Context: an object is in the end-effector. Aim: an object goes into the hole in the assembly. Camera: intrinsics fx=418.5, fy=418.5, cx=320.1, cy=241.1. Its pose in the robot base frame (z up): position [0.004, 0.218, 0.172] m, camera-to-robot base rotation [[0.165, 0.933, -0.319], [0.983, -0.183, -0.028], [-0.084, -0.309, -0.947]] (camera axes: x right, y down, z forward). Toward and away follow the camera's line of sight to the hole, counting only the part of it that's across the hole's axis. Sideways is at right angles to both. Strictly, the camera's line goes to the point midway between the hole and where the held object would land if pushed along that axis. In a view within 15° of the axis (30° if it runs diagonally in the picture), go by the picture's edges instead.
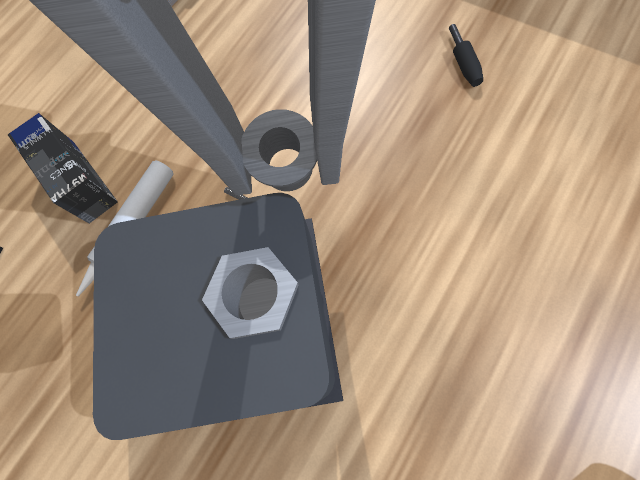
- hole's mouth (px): (249, 291)
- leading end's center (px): (287, 166)
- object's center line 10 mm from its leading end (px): (283, 156)
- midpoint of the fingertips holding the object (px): (284, 163)
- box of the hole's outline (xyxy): [221, 263, 277, 319]
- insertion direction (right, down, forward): [0.08, 0.31, 0.95]
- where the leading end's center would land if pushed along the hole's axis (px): (289, 172)
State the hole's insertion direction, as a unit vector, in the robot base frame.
[0.00, 0.00, -1.00]
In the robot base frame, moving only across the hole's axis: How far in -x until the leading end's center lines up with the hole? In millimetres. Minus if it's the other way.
-40.0
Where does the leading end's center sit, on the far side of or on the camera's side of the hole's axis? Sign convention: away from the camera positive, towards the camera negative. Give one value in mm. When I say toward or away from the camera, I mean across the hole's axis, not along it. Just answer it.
30.6
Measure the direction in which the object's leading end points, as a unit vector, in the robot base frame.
[-0.18, 0.00, -0.98]
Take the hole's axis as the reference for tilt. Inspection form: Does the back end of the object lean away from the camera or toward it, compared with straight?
The back end leans 10° toward the camera.
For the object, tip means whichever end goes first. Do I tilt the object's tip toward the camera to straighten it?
Yes.
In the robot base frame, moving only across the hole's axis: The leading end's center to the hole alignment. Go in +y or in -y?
-y
